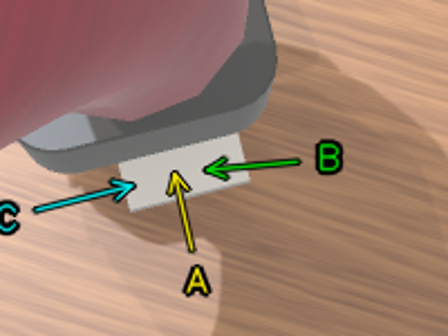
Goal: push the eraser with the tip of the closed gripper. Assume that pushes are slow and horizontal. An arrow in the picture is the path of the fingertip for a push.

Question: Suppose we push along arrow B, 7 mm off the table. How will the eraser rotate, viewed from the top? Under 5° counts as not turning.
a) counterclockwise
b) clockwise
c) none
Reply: c
